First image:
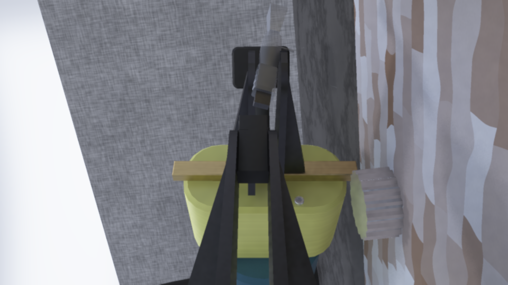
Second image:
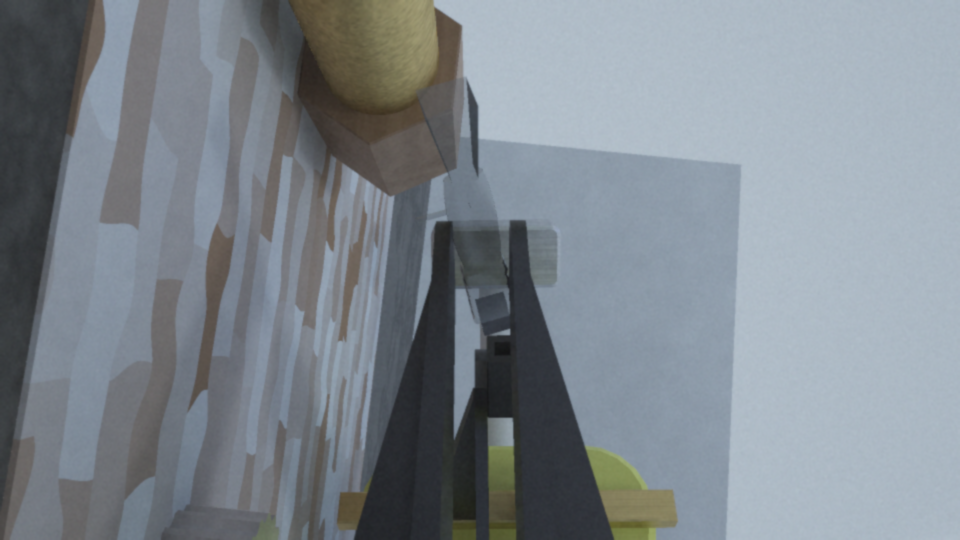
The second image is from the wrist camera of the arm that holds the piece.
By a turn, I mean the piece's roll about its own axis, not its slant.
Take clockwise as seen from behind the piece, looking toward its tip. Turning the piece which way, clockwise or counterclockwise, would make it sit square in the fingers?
clockwise
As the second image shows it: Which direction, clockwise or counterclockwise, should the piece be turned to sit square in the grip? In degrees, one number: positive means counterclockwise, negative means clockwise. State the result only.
-14
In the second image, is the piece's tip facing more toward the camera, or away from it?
away
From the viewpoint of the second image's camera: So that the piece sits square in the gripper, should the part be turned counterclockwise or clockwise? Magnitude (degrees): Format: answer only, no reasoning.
14° clockwise
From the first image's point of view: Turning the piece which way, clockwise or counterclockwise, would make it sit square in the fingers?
counterclockwise
